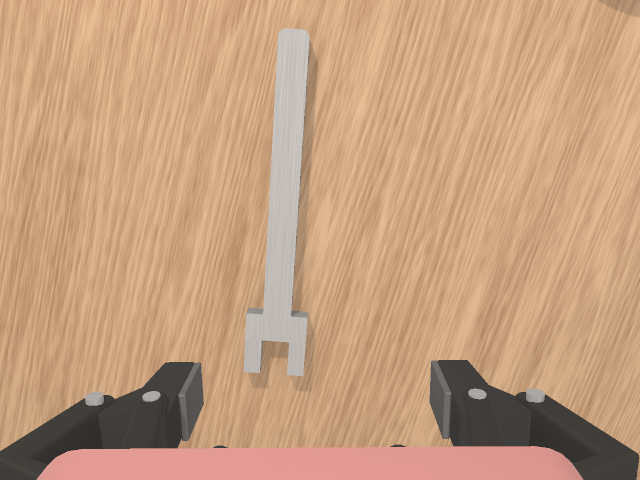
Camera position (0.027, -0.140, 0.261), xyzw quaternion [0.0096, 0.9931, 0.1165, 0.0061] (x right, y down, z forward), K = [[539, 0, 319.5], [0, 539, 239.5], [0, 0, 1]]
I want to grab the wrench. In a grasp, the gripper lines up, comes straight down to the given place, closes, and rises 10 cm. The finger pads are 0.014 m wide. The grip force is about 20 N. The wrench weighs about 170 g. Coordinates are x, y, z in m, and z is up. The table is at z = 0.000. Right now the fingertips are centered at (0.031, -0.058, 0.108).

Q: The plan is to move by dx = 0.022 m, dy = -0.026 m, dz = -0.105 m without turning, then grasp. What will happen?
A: It's held firmly, and lifts cleanly.

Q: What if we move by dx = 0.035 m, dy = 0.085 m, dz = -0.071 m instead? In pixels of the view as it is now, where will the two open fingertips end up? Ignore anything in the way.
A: (176, 473) and (324, 472)

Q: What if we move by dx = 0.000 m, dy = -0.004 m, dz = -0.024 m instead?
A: (217, 340) and (417, 339)

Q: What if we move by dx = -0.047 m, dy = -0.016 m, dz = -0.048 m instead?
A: (347, 284) and (529, 283)

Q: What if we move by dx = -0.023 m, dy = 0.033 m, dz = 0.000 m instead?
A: (278, 475) and (496, 473)

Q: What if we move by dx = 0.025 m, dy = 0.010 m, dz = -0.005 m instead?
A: (131, 404) and (348, 403)

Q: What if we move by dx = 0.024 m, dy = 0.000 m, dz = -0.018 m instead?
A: (146, 358) and (351, 356)
